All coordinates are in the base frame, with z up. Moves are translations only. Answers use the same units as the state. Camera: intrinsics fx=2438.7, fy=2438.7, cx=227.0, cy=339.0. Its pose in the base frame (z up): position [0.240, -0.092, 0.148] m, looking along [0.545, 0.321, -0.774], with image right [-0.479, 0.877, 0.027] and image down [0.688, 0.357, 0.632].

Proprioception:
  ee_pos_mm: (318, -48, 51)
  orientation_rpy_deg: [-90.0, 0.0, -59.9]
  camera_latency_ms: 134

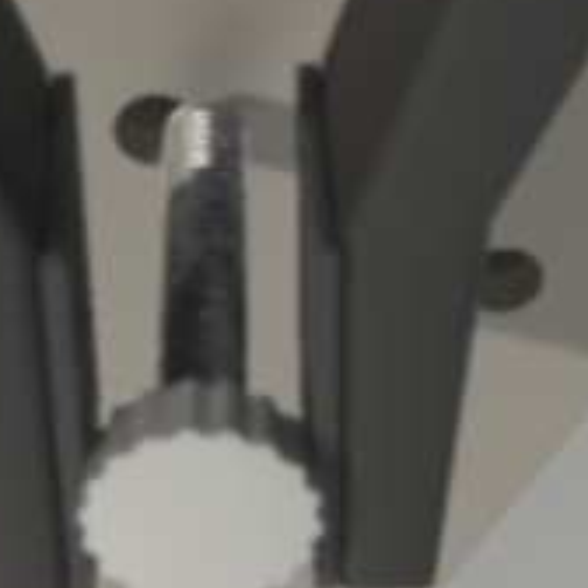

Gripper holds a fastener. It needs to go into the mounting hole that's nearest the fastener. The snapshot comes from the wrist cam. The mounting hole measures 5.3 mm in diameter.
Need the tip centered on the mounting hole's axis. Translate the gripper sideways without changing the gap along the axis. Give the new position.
(320, -50, 51)
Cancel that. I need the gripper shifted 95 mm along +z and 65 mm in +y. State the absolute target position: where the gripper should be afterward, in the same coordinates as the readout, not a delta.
(318, 17, 146)
